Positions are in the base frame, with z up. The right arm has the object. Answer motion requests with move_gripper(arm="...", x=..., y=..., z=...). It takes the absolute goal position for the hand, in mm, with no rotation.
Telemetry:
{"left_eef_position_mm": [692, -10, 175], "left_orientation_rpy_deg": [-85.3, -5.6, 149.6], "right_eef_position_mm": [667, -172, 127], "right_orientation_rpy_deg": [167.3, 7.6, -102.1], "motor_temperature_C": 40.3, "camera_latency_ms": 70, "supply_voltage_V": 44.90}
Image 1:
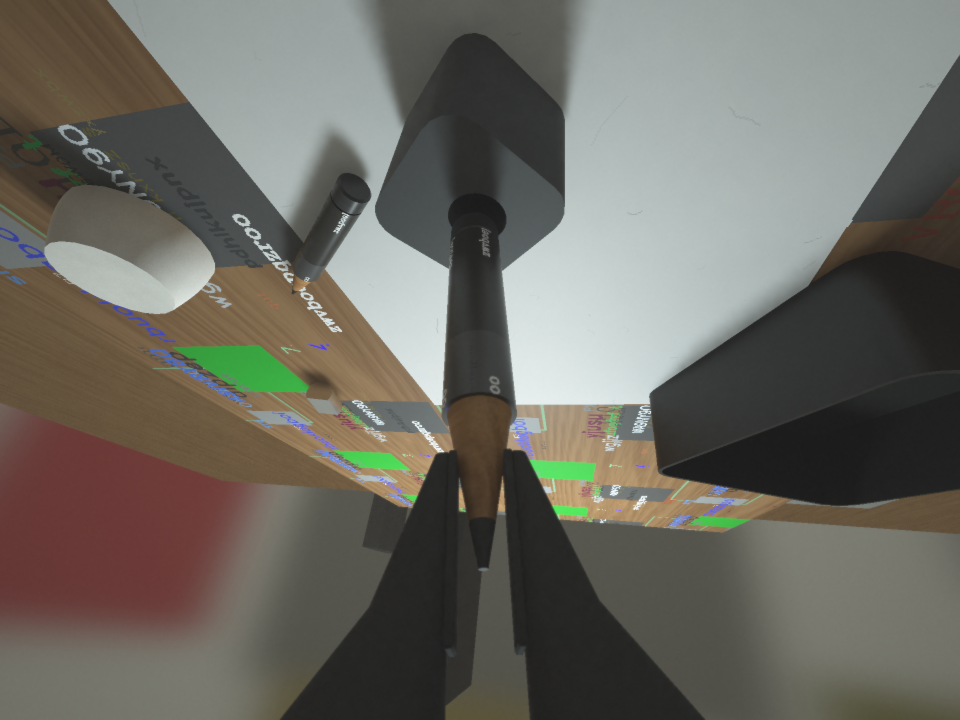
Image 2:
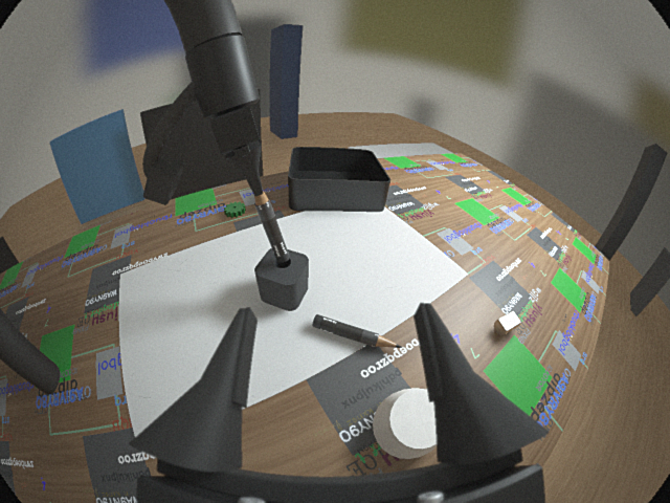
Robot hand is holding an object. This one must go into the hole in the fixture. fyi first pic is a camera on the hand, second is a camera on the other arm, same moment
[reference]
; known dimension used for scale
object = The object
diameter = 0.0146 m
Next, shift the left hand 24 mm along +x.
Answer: move_gripper(arm="left", x=716, y=-10, z=175)

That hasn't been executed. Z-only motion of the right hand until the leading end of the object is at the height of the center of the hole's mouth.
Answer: move_gripper(arm="right", x=667, y=-172, z=122)

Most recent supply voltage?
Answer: 44.90 V
